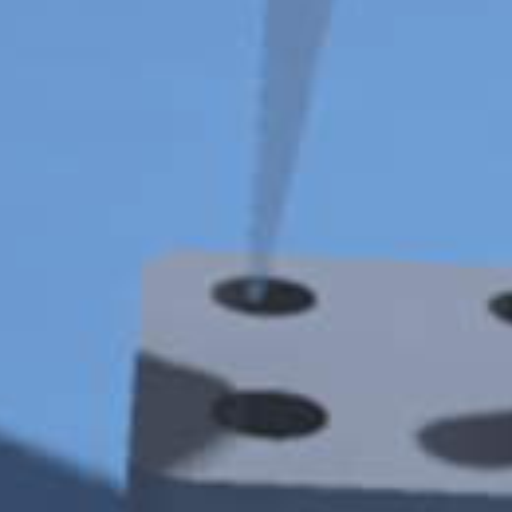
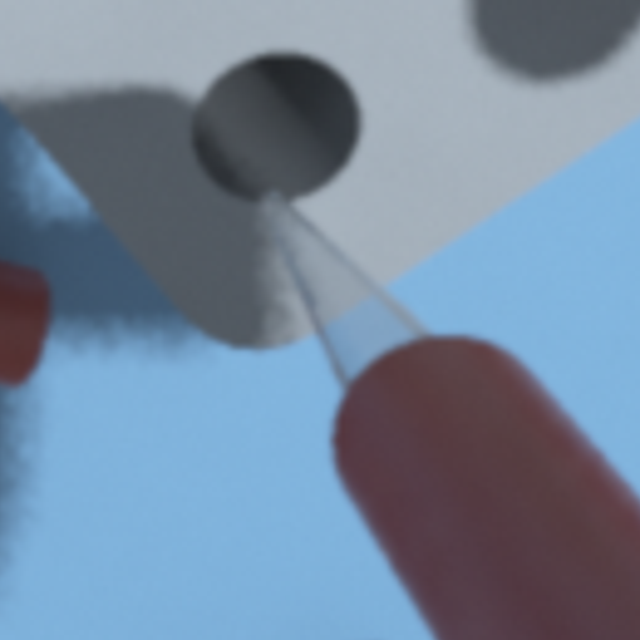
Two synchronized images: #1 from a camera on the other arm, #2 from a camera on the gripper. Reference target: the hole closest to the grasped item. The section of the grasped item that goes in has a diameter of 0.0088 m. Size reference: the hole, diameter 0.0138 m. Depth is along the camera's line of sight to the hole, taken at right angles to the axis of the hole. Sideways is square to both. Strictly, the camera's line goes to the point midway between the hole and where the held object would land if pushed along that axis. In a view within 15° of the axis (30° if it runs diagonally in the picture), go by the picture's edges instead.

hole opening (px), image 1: (269, 414)
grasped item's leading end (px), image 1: (253, 300)
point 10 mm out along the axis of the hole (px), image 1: (275, 333)
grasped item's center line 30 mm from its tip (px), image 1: (293, 43)
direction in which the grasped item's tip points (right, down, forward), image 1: [-0.16, 0.98, 0.14]
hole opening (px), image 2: (276, 128)
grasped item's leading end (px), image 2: (272, 203)
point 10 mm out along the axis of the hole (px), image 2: (308, 185)
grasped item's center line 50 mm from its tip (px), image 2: (472, 480)
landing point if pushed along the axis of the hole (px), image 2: (233, 128)
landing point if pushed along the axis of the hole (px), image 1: (246, 404)
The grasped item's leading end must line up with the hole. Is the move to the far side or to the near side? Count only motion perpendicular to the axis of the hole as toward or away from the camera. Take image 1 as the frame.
near side
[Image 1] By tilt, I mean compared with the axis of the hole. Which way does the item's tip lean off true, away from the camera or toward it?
Toward
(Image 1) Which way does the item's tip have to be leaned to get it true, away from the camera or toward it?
Away
